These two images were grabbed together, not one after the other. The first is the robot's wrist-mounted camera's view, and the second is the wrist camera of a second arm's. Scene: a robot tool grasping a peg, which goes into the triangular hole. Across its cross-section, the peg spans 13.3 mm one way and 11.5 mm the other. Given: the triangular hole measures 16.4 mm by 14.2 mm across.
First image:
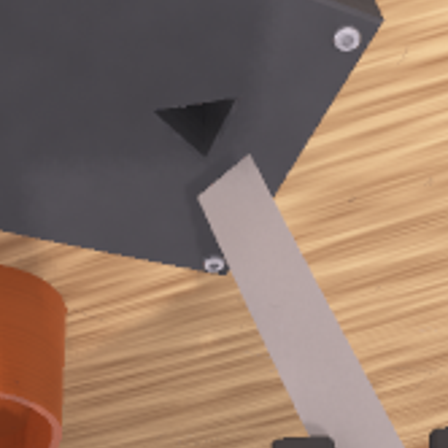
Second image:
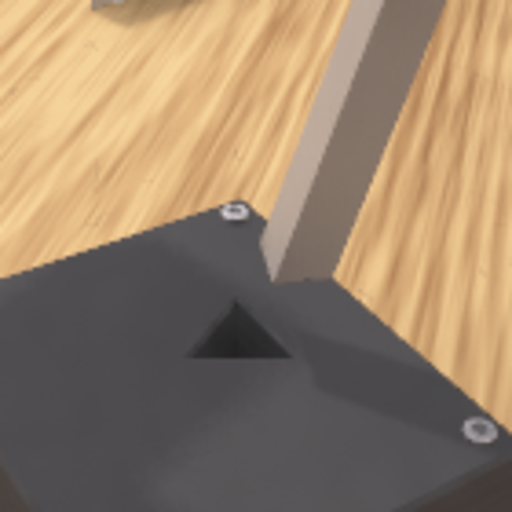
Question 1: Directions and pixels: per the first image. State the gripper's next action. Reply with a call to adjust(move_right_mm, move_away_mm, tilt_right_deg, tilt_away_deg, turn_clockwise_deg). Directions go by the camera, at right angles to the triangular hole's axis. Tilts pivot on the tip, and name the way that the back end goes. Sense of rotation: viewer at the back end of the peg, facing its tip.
adjust(-5.8, -4.6, -16, -9, 33)
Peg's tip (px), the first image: [234, 180]
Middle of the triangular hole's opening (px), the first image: [198, 125]
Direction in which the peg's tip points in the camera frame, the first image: [-0.43, -0.77, 0.48]
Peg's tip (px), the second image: [287, 270]
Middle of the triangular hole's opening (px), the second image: [240, 335]
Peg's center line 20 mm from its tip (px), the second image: [330, 160]
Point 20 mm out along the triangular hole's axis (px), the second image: [246, 235]
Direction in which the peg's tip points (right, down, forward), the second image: [-0.32, 0.87, 0.37]
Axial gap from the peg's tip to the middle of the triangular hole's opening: 11.6 mm
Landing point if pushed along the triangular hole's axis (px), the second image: [283, 326]
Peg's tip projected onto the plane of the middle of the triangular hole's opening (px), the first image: [229, 140]
